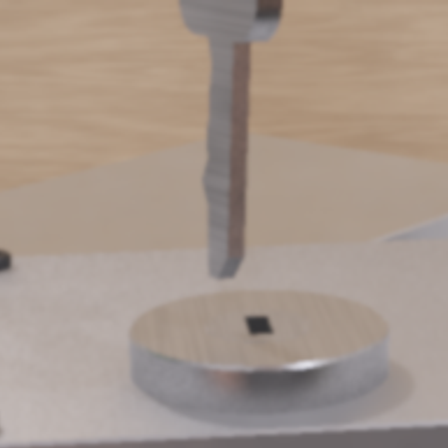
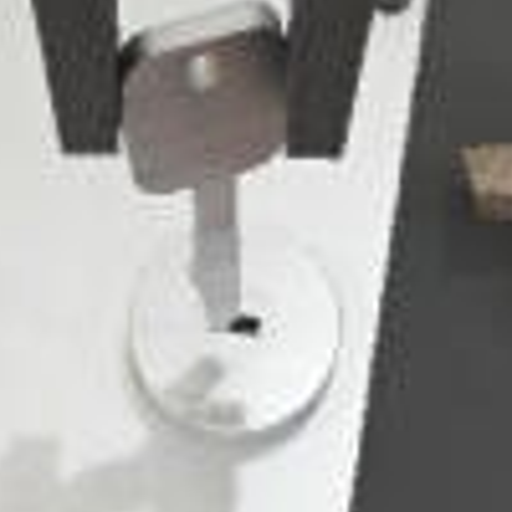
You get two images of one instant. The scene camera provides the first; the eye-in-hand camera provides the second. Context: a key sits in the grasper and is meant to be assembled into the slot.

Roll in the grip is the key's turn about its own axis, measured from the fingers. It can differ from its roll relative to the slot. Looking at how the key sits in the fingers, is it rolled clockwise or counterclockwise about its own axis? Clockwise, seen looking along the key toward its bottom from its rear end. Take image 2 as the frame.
counterclockwise
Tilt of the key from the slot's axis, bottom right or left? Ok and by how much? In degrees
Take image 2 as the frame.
right, 3°
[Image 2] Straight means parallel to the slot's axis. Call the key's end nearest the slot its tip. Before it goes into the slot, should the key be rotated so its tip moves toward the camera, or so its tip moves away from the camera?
It should be rotated so its tip moves away from the camera.
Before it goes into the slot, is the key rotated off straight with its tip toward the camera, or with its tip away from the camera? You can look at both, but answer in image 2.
It's rotated with its tip toward the camera.
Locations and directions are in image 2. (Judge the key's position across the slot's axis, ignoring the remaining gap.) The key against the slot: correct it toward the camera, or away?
away
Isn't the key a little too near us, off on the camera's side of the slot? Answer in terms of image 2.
Yes
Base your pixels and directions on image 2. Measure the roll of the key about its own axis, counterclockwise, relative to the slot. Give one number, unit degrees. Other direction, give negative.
23
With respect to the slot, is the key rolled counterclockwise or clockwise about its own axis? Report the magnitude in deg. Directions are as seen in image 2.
counterclockwise, 23°
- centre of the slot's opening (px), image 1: [258, 325]
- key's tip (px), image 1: [221, 277]
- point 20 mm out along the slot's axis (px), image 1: [255, 156]
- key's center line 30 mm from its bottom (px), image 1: [228, 12]
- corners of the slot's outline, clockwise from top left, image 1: [243, 316], [267, 315], [274, 334], [249, 335]
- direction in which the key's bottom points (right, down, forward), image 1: [-0.04, 0.93, 0.36]
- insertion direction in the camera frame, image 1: [0.01, 0.90, 0.43]
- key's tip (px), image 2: [215, 326]
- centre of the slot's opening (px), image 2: [234, 323]
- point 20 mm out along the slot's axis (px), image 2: [239, 227]
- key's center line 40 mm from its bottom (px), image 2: [202, 77]
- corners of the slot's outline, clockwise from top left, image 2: [209, 309], [261, 317], [258, 337], [206, 329]
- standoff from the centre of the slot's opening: 5 mm
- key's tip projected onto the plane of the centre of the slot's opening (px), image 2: [215, 349]
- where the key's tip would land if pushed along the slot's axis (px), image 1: [222, 321]
